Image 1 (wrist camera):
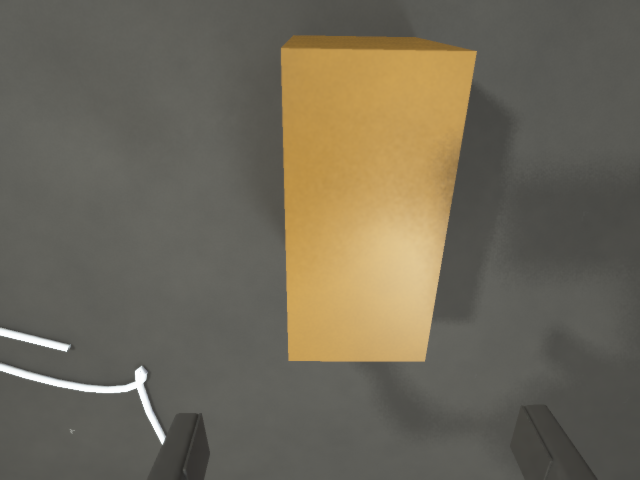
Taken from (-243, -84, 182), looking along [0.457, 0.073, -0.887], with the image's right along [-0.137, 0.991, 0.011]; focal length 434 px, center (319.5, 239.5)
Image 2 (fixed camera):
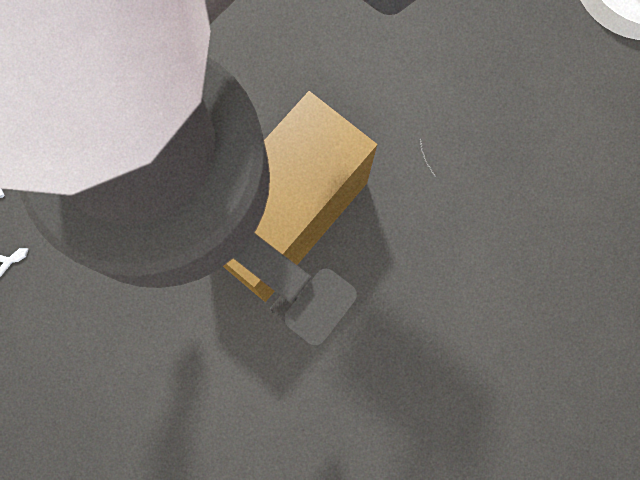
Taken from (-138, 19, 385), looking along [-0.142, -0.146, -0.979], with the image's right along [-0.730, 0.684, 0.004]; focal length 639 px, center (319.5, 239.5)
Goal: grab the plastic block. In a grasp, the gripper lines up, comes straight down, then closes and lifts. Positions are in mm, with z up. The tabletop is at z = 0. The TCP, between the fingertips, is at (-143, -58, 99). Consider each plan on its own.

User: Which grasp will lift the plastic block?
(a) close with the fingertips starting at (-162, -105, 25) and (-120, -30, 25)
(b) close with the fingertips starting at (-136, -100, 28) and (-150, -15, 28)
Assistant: (b)
